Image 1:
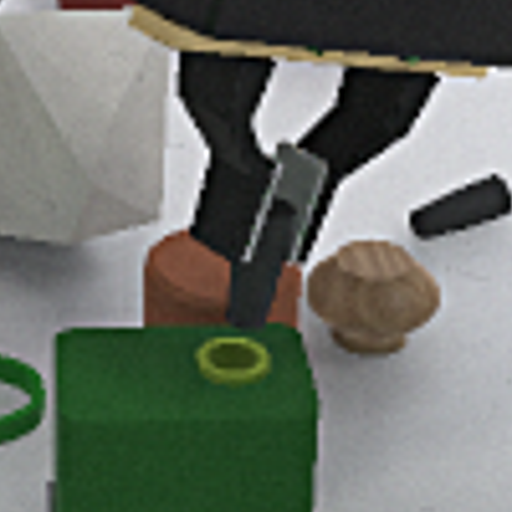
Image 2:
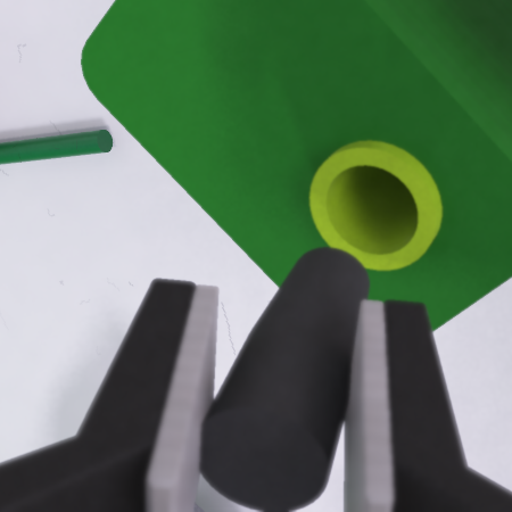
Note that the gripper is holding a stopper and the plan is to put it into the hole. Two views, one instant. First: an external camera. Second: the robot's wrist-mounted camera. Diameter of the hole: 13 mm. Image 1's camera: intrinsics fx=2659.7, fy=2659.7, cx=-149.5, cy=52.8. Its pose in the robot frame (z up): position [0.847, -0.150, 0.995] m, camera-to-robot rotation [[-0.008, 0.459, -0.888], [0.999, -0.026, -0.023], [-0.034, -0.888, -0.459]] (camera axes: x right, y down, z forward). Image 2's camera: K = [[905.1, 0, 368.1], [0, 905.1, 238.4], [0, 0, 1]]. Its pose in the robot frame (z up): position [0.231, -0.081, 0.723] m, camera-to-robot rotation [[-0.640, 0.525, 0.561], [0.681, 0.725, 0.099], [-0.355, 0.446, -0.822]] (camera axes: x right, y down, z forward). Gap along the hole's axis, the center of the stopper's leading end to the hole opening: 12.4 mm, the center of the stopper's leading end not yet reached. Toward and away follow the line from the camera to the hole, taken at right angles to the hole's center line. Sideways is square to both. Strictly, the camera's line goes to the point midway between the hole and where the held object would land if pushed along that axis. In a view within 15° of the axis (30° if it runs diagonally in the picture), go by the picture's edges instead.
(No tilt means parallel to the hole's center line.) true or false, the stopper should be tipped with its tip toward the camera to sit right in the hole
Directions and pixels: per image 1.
false

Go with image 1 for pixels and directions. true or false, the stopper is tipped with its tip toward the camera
true

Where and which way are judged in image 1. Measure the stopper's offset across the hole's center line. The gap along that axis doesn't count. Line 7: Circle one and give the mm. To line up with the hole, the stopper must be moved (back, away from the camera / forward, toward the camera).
Back, away from the camera, 2.9 mm

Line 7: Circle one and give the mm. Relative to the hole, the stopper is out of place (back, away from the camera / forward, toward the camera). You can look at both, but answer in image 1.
Forward, toward the camera, 2.9 mm

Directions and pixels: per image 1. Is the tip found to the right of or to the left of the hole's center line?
right

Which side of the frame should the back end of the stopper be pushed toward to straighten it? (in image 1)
Left

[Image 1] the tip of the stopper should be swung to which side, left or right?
right
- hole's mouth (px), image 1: (233, 357)
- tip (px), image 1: (245, 321)
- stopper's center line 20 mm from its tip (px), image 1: (260, 248)
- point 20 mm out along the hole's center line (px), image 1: (235, 288)
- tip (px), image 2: (331, 280)
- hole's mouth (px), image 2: (371, 210)
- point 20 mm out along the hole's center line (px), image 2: (309, 284)
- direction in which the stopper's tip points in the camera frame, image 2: [0.18, -0.50, 0.85]
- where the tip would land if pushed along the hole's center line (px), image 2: (367, 235)
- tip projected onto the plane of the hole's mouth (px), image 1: (243, 364)
